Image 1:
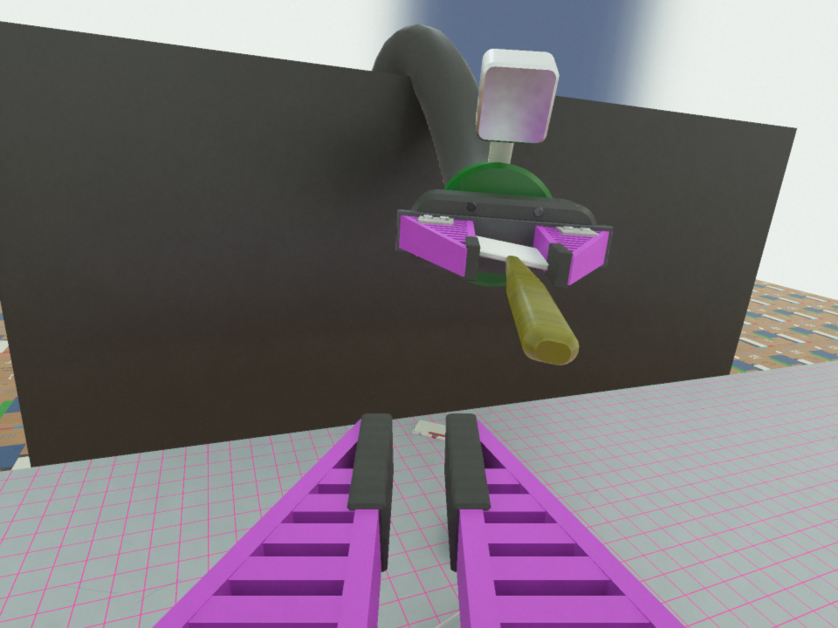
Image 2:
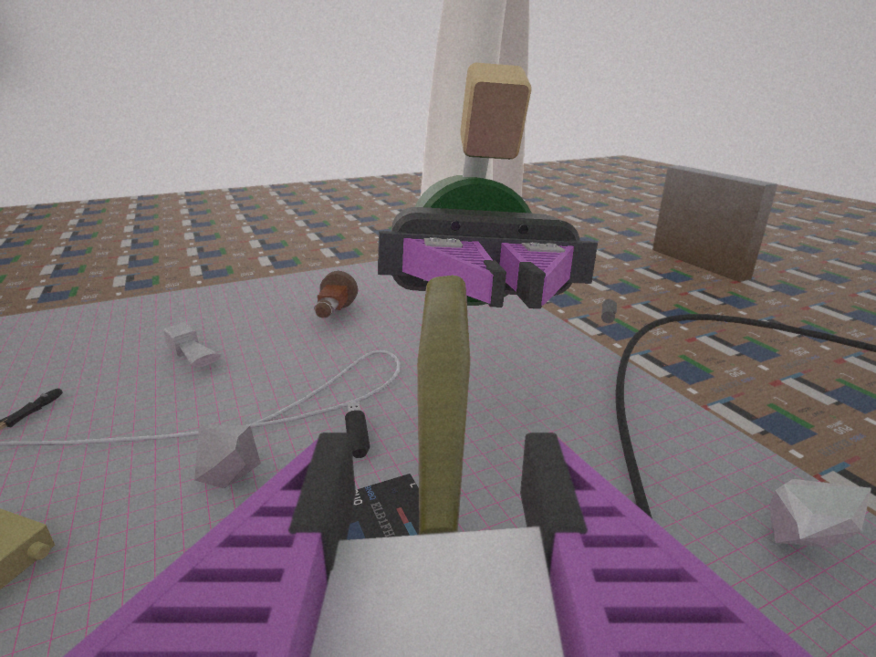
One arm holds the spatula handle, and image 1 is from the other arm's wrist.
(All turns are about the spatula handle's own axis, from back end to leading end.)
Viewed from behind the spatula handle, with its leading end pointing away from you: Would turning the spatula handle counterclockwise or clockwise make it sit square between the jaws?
clockwise
